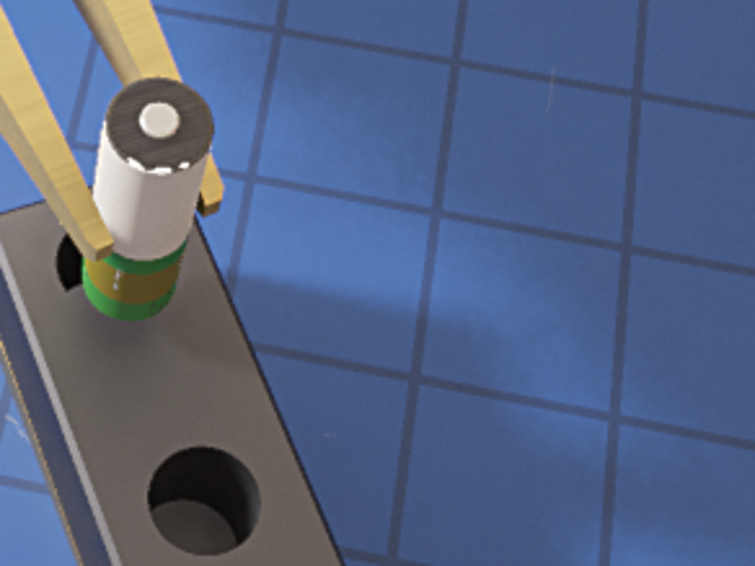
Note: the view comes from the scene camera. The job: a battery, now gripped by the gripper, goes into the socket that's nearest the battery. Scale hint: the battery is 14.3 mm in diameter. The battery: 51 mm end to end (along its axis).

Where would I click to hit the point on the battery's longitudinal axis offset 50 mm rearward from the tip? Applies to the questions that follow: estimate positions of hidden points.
[159, 123]
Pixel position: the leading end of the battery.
[129, 278]
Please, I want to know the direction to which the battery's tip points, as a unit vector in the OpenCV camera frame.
[-0.02, 0.46, 0.89]
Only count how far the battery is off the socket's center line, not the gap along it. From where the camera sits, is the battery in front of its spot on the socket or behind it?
in front
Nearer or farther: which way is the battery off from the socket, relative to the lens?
Nearer
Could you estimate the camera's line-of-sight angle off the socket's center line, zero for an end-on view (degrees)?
24 degrees
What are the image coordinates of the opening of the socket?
[109, 263]
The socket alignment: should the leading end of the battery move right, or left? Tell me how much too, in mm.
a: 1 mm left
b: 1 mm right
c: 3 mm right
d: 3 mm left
d
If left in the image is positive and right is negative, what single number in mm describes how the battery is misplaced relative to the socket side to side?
-3 mm
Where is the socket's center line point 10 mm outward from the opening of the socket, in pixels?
[113, 236]
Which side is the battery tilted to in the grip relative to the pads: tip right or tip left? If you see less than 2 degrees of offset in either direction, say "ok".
ok
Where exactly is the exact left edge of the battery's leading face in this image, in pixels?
[82, 270]
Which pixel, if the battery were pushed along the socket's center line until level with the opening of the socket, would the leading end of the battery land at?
[125, 297]
